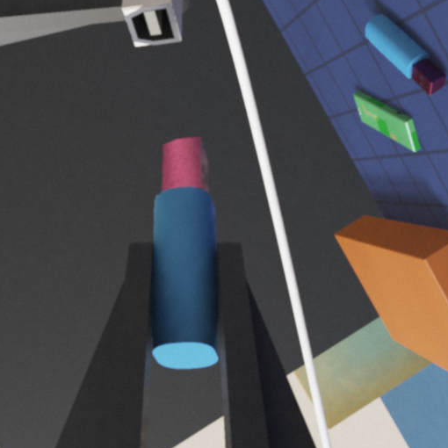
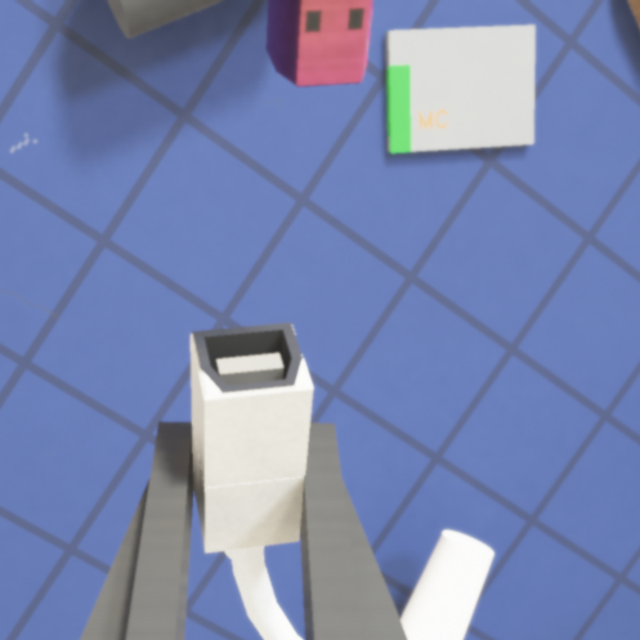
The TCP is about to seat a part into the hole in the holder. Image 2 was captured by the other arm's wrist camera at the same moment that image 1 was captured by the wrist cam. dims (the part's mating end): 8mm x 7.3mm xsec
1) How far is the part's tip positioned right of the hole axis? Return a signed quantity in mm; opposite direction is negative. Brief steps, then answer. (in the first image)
Tip at (185,150), hole at (152,25)
Gap along the axis ≈ 27.5 mm
Pushed straight in, it lands at (186,44)
Its miss has a component of 34.1 px right
Scale that way ≈ 4.85 px/mm
Offset = 34.1 / 4.85 = 7.0 mm
So: 7.0
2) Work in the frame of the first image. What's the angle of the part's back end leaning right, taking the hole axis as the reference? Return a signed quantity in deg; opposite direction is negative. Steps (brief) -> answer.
Tip at (185,150)
30 mm back along its center line: (185,295)
If it were straight, that would be at (183,295)
The difference has a component of 1.7 px right
At about 6.02 px/mm, that's 1.7 / 6.02 = 0.3 mm
Its back end leans asin(0.3 / 30) = 1° that way, so its tip points left
So: 1
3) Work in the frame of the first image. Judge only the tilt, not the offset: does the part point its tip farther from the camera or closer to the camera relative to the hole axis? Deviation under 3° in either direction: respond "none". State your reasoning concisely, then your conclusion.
Tip at (185,150)
30 mm back along its center line: (185,295)
If it were straight, that would be at (183,295)
The difference has a component of 0.1 px closer to the camera
At about 2.58 px/mm, that's 0.1 / 2.58 = 0.0 mm
Its back end leans asin(0.0 / 30) = 0° that way
So: none
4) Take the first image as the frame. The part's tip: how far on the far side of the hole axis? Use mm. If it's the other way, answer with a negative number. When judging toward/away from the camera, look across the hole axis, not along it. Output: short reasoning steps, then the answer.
The first image: tip at (185,150), hole at (152,25)
The second image: tip at (319,67), hole at (250,357)
Let g be the gap along the axis, d the offset away from the first image's camera, and s the offset to the right in the first image
s ≈ 7.0 mm
In the first image it looks 22.3 mm out along the axis: 0.69 g + 0.73 d - 0.03 s = 22.3
In the second image it looks 5.1 mm across the axis (right is positive): 1.0 d + 0.03 s = 5.1
Solving: g = 27.4 mm, d = 4.9 mm
So: 4.9
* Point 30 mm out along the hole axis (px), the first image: (147,143)
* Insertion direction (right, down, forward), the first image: [0.00, -0.85, 0.53]
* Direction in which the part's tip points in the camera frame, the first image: [-0.01, -0.85, 0.53]
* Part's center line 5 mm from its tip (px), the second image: (323,10)
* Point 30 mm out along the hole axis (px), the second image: (259,75)
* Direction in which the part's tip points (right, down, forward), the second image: [-0.02, 0.74, 0.67]
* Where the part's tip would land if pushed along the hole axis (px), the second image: (300,316)
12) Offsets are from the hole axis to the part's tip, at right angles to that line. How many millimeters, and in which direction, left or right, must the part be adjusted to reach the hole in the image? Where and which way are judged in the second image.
4.9 mm, left
